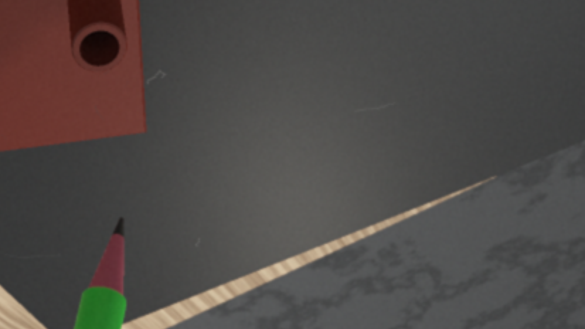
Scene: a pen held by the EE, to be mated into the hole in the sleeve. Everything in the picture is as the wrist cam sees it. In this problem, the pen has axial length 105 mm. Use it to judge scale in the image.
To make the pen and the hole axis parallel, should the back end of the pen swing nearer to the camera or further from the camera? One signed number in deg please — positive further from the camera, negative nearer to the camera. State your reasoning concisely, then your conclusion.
If it were straight, the pen would be seen about 46° from end-on
It's seen about 52° from end-on
Its back end leans 52 - 46 = 6° further from the camera, so its leading end points nearer to the camera
Answer: -6

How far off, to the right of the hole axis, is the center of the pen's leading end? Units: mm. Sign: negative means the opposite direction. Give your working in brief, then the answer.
Leading end at (121, 218), hole at (99, 48)
Gap along the axis ≈ 57.0 mm
Pushed straight in, it lands at (101, 44)
Its miss has a component of 2.0 px to the right
Scale that way ≈ 4.23 px/mm
Offset = 2.0 / 4.23 = 0.5 mm
Answer: 0.5

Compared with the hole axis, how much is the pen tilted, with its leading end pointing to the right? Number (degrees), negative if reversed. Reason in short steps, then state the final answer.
Leading end at (121, 218)
20 mm back along its center line: (103, 302)
If it were straight, that would be at (131, 296)
The difference has a component of 28.5 px to the left
At about 5.37 px/mm, that's 28.5 / 5.37 = 5.3 mm
Its back end leans asin(5.3 / 20) = 15° that way, so its leading end points to the right
Answer: 15

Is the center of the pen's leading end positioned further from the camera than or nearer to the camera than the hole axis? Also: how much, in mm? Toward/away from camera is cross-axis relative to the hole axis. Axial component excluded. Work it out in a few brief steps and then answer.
Leading end at (121, 218), hole at (99, 48)
Gap along the axis ≈ 57.0 mm
Pushed straight in, it lands at (101, 44)
Its miss has a component of 3.7 px nearer to the camera
Scale that way ≈ 3.71 px/mm
Offset = 3.7 / 3.71 = 1.0 mm
Answer: nearer, 1.0 mm

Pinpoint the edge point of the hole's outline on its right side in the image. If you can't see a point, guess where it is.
(119, 45)

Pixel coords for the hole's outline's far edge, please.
(101, 66)

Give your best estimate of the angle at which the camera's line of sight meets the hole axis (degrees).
35°
